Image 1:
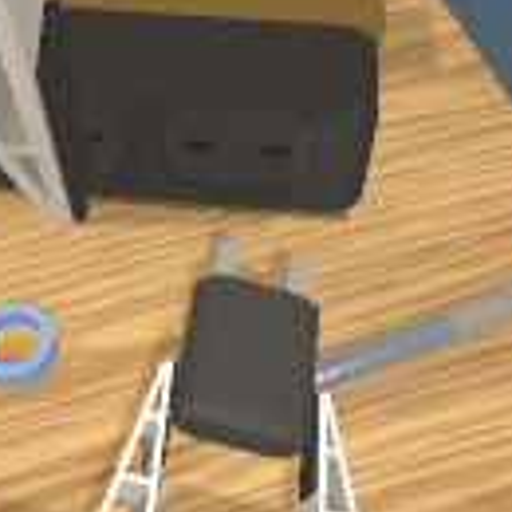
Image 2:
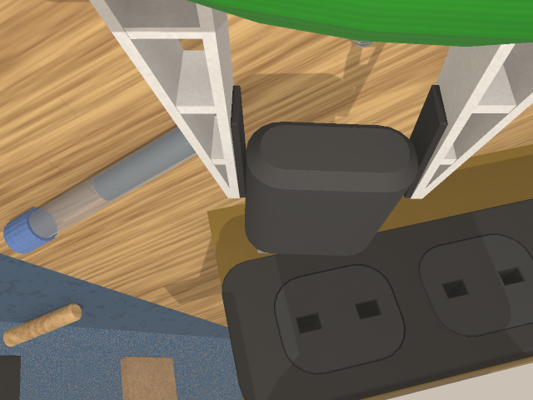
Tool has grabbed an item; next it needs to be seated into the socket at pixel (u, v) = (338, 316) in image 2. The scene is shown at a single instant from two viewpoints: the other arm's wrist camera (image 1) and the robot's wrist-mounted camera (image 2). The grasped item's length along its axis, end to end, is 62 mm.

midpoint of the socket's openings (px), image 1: [237, 149]
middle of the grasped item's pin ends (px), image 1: [263, 253]
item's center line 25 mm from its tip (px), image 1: [253, 321]
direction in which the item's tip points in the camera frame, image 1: [0.15, -0.75, 0.64]
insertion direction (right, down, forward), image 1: [0.11, -0.81, 0.58]
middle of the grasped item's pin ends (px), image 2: [301, 248]
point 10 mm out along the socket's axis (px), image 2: [342, 307]
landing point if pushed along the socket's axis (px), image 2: [297, 275]
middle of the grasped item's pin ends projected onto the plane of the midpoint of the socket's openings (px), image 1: [268, 190]

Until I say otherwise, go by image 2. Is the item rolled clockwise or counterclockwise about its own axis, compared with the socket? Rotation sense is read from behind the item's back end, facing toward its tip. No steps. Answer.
clockwise

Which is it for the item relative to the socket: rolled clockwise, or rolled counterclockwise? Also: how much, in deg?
14 degrees clockwise

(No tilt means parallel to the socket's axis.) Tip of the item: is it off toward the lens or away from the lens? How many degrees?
Away from the lens, 3°

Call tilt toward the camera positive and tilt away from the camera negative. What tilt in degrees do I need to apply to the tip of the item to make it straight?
+3°

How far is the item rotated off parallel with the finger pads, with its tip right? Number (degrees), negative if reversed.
-4

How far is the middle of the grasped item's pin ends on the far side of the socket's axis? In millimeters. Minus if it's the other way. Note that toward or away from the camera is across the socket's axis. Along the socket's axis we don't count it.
11

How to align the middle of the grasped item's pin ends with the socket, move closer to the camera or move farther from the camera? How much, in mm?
11 mm closer

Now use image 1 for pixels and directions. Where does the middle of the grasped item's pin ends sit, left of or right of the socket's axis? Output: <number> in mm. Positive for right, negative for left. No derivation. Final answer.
11
